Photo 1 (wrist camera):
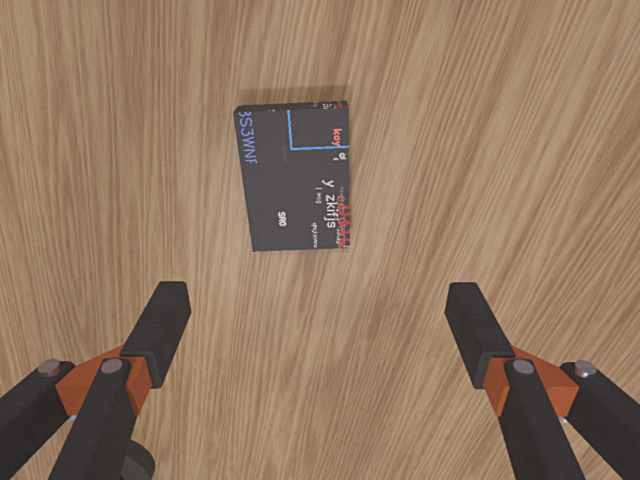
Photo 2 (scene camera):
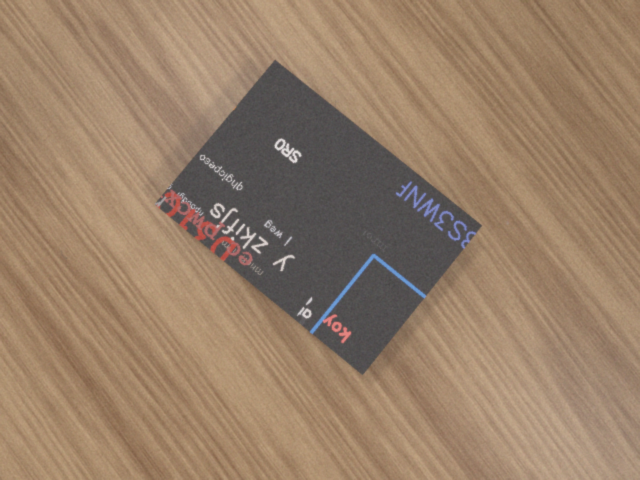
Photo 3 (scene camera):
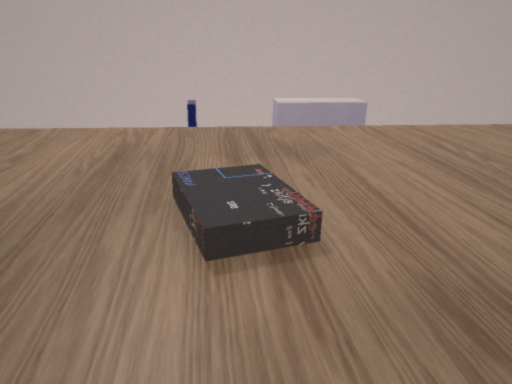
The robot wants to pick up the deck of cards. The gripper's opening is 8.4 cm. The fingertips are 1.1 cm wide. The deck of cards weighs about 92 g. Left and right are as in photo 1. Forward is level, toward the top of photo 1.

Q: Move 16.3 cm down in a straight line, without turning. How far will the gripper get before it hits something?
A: About 13.6 cm
